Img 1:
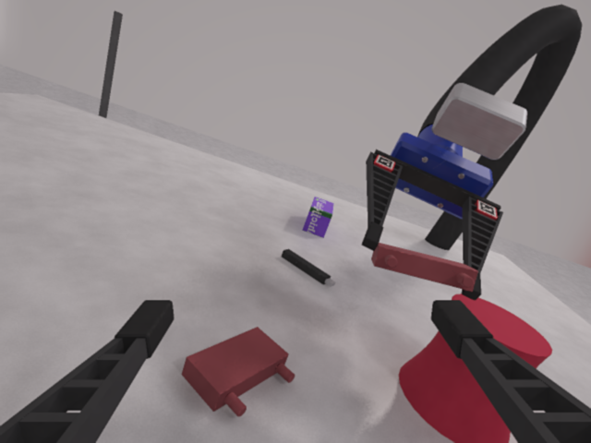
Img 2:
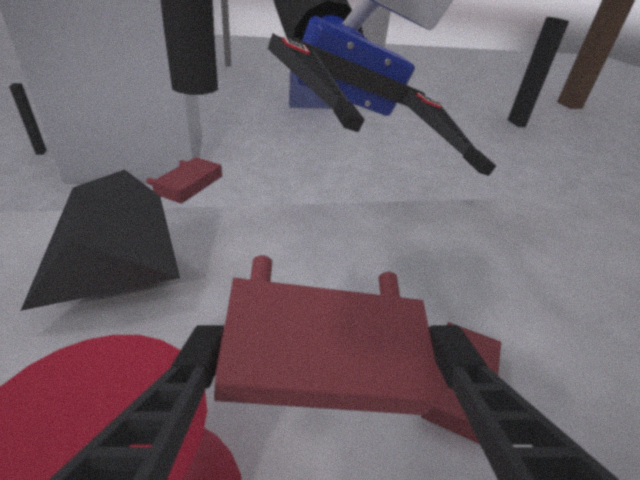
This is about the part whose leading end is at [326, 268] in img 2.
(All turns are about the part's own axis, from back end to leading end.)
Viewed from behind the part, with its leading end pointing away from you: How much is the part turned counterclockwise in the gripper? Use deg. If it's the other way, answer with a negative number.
-12
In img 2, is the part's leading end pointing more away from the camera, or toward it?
away
